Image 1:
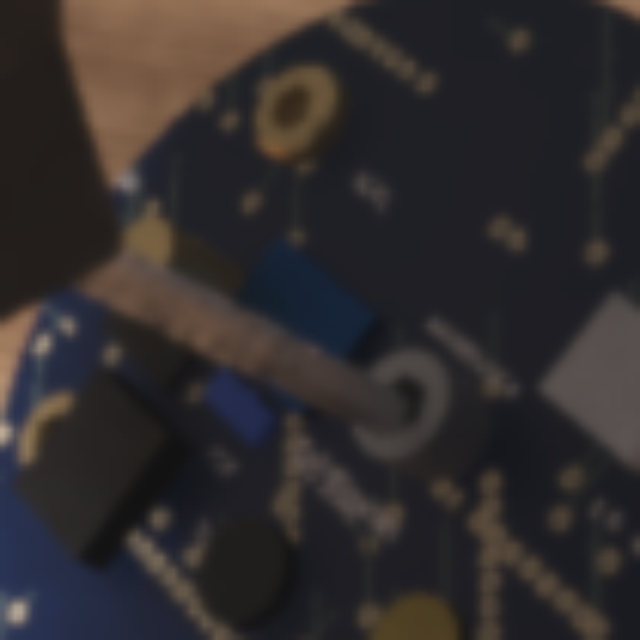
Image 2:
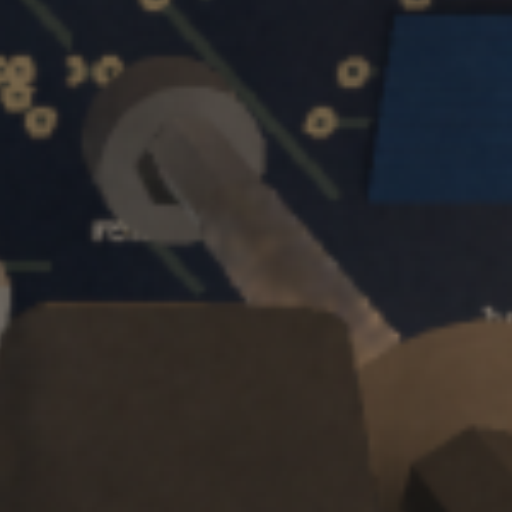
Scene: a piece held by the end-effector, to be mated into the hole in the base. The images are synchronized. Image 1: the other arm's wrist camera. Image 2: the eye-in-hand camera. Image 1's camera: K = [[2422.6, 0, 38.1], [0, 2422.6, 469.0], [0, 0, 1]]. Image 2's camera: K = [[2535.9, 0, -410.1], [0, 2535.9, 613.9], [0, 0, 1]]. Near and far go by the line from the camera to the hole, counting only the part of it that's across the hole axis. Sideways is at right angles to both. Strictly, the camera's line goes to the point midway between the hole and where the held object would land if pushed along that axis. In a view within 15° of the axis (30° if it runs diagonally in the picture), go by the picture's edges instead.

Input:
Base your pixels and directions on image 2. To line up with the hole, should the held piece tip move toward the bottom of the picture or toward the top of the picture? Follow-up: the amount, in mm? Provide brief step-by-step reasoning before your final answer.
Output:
Tip at [184, 147], hole at [182, 166]
Gap along the axis ≈ 0.2 mm
Pushed straight in, it lands at [183, 146]
Its miss has a component of 19.8 px toward the top of the picture
Scale that way ≈ 24.01 px/mm
Offset = 19.8 / 24.01 = 0.8 mm
=> Down, 0.8 mm

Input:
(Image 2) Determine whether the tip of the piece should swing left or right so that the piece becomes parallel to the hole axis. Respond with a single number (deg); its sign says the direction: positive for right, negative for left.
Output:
0

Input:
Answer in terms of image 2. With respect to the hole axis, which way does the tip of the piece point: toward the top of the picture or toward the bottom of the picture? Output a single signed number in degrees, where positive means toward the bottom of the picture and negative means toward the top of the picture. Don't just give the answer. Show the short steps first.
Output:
Tip at [184, 147]
30 mm back along its center line: [392, 411]
If it were straight, that would be at [378, 442]
The difference has a component of 31.7 px toward the top of the picture
At about 31.16 px/mm, that's 31.7 / 31.16 = 1.0 mm
Its back end leans asin(1.0 / 30) = 2° that way, so its tip points toward the bottom of the picture
=> 2
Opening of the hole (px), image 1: [399, 404]
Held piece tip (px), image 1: [389, 414]
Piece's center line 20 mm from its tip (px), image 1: [161, 298]
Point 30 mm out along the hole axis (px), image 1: [54, 204]
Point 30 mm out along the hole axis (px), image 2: [373, 465]
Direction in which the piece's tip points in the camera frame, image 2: [0.01, -0.43, 0.90]
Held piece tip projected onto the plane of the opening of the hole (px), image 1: [391, 415]

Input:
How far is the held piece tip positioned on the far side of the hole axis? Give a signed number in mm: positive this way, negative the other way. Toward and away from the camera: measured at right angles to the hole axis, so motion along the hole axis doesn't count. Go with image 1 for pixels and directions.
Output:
0.1

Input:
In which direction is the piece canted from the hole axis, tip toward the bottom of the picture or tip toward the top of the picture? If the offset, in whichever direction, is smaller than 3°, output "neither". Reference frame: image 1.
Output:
neither

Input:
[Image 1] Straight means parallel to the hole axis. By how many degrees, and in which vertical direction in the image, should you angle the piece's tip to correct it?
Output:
2° down
